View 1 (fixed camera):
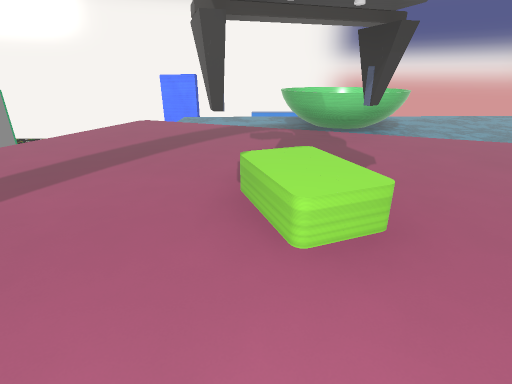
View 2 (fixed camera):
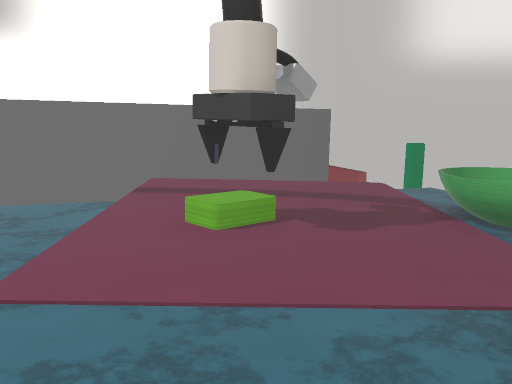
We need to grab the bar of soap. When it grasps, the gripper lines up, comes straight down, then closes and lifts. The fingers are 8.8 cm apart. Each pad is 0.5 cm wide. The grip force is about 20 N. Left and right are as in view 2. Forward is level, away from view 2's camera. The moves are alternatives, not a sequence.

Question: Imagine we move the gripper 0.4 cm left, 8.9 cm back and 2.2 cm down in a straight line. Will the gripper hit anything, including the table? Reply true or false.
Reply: false

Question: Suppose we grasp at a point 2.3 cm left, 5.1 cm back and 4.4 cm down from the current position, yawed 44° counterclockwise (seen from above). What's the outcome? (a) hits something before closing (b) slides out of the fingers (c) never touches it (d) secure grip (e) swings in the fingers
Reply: b

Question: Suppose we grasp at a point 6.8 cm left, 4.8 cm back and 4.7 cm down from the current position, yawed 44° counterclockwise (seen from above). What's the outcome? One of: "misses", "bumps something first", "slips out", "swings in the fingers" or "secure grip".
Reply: bumps something first

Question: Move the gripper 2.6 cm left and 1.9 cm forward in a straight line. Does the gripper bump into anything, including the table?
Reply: No

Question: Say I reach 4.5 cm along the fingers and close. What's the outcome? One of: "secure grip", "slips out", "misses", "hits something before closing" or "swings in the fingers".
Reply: secure grip

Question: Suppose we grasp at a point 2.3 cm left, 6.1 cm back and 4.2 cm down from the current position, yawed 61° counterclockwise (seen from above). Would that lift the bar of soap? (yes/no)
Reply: no

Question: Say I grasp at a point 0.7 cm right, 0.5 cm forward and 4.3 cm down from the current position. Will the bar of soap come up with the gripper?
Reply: Yes
